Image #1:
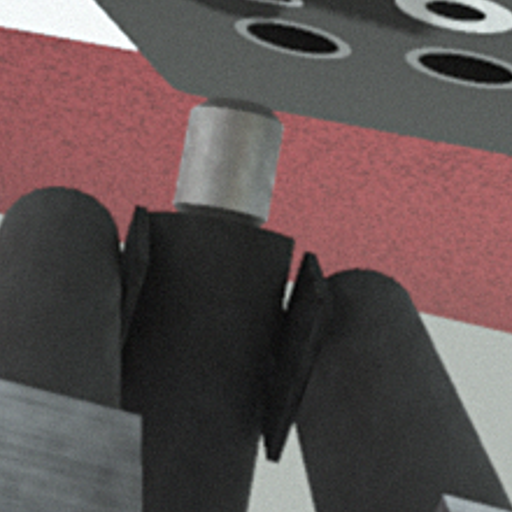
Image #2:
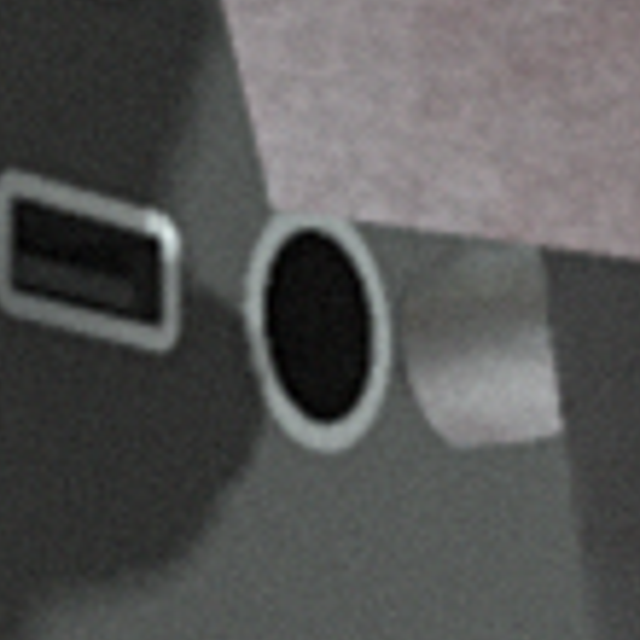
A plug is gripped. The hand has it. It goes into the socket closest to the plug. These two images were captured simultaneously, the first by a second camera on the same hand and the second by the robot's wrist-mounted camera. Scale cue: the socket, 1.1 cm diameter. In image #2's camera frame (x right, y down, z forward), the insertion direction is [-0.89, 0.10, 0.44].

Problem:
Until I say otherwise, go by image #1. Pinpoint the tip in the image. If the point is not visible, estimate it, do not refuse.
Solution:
(239, 105)
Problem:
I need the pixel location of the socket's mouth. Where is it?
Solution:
(292, 38)
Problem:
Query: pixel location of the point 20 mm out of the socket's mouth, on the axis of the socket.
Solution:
(251, 204)
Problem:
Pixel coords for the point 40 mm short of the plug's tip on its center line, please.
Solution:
(175, 459)
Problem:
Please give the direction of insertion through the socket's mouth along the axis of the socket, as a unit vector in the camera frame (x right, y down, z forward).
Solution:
[0.25, -0.96, 0.12]
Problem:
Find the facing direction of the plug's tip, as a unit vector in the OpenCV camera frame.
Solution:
[0.19, -0.98, 0.11]
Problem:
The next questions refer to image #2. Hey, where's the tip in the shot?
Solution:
(429, 351)
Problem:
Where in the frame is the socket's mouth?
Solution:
(318, 326)
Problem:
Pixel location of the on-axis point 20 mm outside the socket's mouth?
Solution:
(637, 288)
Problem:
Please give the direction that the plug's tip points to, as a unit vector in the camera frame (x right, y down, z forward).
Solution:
[-0.91, 0.15, 0.40]
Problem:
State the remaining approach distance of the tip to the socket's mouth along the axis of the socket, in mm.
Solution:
10 mm
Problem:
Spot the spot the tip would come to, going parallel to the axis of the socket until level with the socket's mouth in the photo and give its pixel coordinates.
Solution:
(272, 369)
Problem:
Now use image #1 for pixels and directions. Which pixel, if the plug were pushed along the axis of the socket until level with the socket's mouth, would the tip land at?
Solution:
(260, 22)
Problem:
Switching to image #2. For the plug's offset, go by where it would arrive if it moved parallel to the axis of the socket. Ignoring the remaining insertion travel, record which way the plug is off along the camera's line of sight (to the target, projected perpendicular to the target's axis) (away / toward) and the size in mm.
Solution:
Toward, 5 mm
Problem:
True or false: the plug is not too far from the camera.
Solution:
True
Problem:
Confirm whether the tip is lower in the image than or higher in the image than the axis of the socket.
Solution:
Lower
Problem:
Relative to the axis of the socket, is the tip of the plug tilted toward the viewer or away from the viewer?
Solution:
Toward
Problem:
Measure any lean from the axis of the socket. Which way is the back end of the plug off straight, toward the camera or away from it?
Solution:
Away from the camera, by 2°.
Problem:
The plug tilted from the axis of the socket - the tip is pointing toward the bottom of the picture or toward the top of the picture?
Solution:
Down
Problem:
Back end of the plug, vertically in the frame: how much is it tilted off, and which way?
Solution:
3°, up
